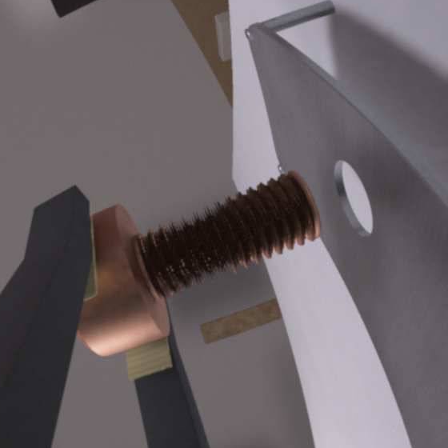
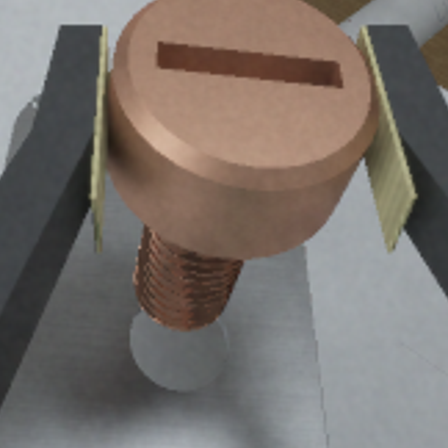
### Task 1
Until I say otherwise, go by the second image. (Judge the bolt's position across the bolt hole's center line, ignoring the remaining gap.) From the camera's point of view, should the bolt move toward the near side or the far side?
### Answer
Toward the near side.
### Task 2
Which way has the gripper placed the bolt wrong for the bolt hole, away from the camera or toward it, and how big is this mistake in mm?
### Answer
Away from the camera, 5 mm.
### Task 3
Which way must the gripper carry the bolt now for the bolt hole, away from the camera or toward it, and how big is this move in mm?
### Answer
Toward the camera, 5 mm.
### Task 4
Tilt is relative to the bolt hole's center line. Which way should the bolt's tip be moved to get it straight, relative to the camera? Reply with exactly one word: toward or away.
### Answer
toward
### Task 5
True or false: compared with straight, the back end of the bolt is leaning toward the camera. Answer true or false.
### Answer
true
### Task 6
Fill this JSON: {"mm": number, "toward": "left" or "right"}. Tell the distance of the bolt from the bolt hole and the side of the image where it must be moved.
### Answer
{"mm": 3, "toward": "right"}
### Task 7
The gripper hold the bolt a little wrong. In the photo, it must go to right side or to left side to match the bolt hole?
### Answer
Right side
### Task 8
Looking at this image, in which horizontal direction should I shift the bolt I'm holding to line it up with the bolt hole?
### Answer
To the right.
